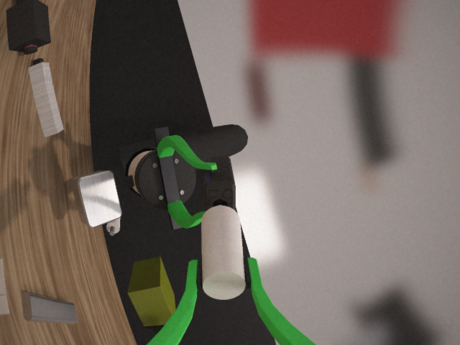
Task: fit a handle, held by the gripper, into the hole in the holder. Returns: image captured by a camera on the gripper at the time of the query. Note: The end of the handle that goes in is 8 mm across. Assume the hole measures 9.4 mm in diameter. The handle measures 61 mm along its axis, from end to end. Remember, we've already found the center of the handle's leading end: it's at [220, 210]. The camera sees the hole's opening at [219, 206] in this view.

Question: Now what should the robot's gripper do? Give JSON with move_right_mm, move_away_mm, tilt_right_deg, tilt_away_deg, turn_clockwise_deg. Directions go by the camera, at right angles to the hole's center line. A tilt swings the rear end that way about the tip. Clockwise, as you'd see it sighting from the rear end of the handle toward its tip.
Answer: {"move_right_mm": -0.2, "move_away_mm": -0.1, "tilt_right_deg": 0, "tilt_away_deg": 0, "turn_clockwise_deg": 0}
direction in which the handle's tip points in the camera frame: [-0.06, -0.34, 0.94]
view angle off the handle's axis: 29 degrees
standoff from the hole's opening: 5 mm
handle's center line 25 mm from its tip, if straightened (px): [221, 234]
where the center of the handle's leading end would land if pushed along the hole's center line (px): [220, 206]
